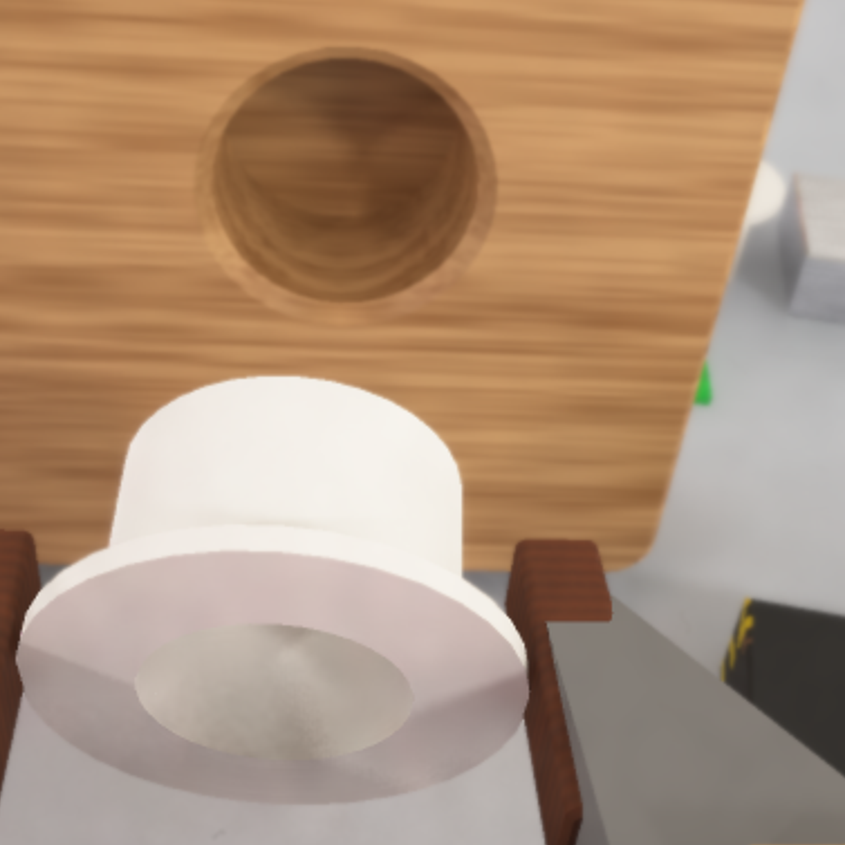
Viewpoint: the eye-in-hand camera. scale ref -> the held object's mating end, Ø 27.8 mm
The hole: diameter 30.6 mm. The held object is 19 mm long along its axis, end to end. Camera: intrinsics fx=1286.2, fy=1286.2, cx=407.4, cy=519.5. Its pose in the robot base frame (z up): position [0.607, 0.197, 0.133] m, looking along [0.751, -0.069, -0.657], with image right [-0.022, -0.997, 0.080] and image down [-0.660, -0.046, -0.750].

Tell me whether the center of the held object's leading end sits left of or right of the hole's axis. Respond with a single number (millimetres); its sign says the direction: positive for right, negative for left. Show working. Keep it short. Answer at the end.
Leading end at (294, 491), hole at (346, 197)
Gap along the axis ≈ 52.3 mm
Pushed straight in, it lands at (296, 194)
Its miss has a component of 50.5 px left
Scale that way ≈ 8.81 px/mm
Offset = 50.5 / 8.81 = 5.7 mm
Final answer: -5.7

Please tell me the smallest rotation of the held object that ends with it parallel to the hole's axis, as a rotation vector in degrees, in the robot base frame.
[0, 12, 4]

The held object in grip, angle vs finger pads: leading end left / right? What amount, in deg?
right, 4 degrees

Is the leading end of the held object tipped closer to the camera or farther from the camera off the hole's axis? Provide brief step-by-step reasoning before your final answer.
If it were straight, the held object would be seen about 40° from end-on
It's seen about 52° from end-on
Its back end leans 52 - 40 = 12° farther from the camera, so its leading end points closer to the camera
Final answer: closer

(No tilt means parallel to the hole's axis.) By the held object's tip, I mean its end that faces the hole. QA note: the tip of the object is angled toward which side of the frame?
Right

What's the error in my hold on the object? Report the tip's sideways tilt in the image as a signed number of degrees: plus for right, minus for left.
4°

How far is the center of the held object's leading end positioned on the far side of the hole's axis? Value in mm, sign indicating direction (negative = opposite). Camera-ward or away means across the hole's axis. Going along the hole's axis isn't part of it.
-0.4

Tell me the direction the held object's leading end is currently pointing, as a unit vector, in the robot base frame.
[0.98, -0.02, 0.21]

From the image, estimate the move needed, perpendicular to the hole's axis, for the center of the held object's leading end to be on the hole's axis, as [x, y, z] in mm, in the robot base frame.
[0.2, -5.7, -0.1]

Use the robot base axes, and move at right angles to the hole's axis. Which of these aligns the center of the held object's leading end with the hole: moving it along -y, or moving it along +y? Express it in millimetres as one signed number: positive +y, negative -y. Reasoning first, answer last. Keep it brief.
Move right ≈ 5.7 mm, along [0.04, -1.00, 0.06]
Move farther from the camera ≈ 0.4 mm, along [0.00, -0.06, -1.00]
y: 5.7 × -1.0 + 0.4 × -0.06 = -5.7 mm
Final answer: -5.7
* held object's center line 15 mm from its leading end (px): (279, 646)
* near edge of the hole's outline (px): (345, 65)
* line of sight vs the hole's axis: 27 degrees
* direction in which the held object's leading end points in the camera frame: [0.02, -0.80, 0.60]
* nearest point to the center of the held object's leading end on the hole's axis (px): (363, 493)
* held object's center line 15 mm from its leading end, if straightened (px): (293, 621)
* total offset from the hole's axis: 5.8 mm
